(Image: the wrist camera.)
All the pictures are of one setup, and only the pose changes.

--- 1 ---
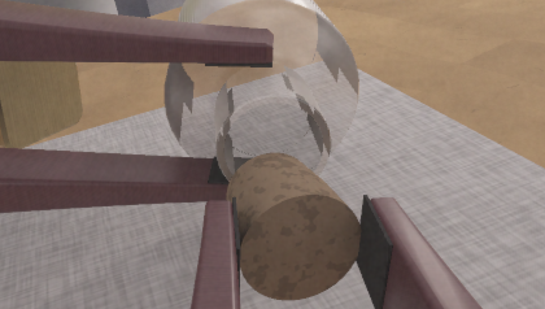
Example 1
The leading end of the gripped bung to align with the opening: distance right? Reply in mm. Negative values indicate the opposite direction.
3
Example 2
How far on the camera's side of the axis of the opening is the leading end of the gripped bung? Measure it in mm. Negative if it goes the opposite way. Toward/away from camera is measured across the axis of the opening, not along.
-6
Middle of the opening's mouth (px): [273, 149]

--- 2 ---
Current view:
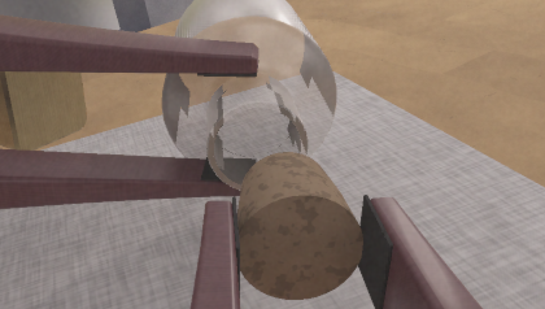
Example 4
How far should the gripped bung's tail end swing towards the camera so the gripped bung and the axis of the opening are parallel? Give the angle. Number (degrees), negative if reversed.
0
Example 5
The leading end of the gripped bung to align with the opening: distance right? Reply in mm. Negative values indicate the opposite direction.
-4
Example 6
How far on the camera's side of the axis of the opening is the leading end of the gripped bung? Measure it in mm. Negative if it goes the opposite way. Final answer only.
0
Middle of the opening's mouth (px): [257, 149]

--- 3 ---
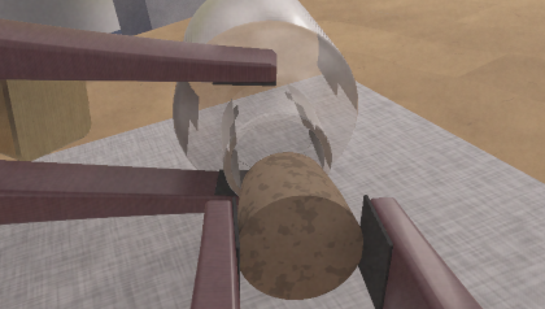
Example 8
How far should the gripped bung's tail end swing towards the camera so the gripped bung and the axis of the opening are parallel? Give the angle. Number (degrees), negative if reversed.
0
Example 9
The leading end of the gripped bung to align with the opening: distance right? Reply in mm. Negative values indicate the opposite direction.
0
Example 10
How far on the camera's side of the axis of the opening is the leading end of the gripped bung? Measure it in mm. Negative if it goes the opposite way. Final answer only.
0
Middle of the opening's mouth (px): [277, 163]

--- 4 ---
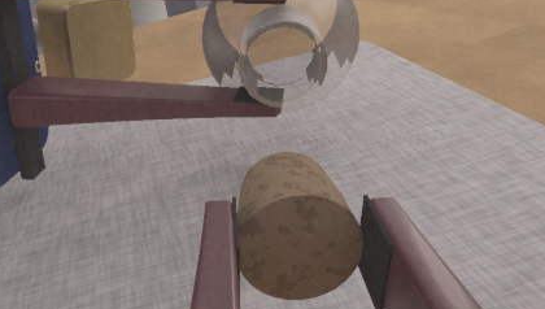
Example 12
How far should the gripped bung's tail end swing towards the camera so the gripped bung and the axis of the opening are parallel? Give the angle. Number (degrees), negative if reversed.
1
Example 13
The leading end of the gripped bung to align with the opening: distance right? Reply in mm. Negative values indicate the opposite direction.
2
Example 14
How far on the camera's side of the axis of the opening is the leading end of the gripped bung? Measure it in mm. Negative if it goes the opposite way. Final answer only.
-13
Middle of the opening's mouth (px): [282, 66]

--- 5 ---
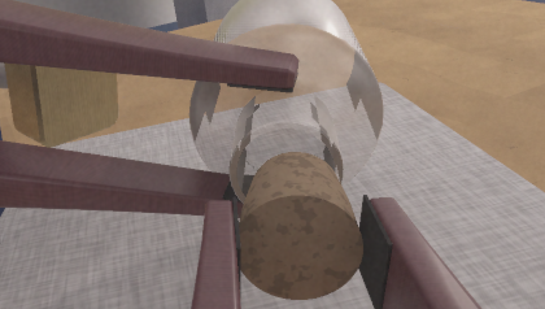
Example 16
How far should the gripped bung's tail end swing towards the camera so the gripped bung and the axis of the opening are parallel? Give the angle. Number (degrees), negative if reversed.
0
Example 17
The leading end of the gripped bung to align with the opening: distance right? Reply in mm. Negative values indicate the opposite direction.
-2
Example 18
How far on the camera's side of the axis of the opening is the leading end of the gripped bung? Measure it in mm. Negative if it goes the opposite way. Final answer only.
0
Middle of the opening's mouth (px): [285, 173]

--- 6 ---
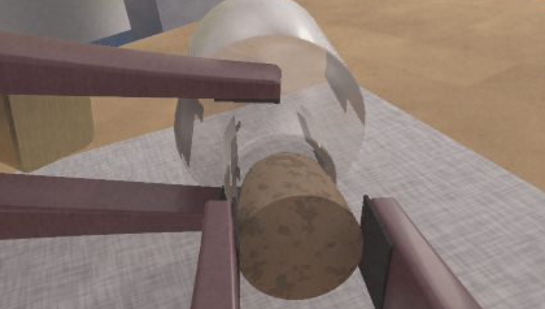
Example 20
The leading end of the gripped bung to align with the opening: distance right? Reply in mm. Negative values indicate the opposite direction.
-1
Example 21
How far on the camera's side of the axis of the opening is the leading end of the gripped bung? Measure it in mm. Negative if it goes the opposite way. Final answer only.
2
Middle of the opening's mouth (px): [280, 184]

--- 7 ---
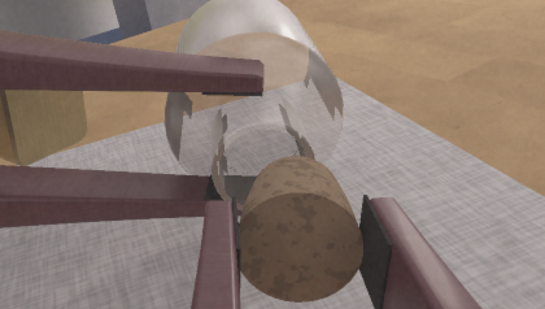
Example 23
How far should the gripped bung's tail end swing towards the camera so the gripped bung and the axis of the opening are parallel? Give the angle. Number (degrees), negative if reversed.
-5
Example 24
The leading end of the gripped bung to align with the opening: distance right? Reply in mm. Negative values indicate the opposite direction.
-6
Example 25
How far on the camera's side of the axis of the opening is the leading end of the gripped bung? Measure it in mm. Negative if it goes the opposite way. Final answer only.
2
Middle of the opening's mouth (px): [263, 170]

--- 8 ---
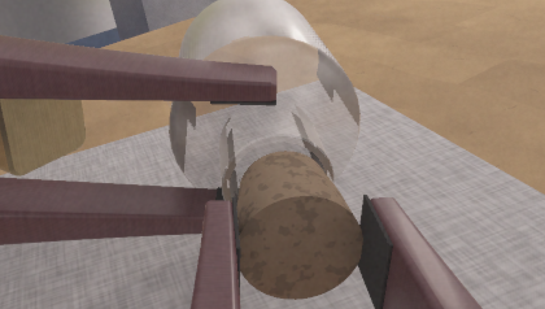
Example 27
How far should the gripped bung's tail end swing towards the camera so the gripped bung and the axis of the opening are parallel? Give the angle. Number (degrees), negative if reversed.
1
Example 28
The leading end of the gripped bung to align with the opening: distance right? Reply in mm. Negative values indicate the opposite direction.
-1
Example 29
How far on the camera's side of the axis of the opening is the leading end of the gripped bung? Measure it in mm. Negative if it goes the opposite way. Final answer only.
3
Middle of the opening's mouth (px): [278, 186]
